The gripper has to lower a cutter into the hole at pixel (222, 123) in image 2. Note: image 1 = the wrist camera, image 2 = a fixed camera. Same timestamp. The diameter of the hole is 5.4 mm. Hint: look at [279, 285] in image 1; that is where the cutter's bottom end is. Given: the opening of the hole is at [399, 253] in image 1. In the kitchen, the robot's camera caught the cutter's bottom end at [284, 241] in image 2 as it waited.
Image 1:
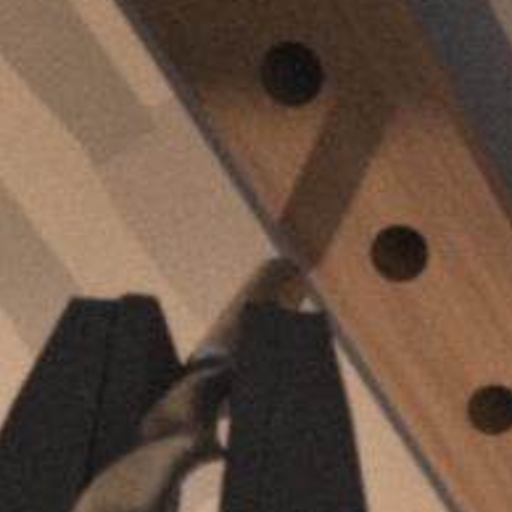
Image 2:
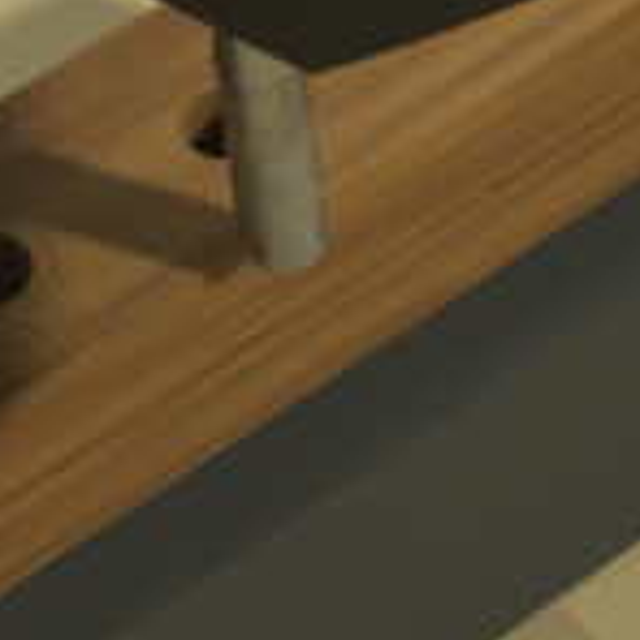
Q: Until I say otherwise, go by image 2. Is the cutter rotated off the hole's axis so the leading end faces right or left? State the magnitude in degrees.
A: Right, 5°
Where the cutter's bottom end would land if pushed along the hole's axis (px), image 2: [283, 262]
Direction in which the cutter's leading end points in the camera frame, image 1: [0.00, -0.38, 0.92]
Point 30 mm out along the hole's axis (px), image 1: [384, 377]
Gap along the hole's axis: 2.2 mm
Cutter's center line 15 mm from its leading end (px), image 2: [263, 92]
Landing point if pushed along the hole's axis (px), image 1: [282, 277]
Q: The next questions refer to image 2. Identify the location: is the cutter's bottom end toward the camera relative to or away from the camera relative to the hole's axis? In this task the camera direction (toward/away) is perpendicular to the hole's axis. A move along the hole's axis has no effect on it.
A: Toward
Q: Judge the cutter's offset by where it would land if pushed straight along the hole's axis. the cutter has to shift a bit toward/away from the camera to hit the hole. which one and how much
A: away, 10.3 mm
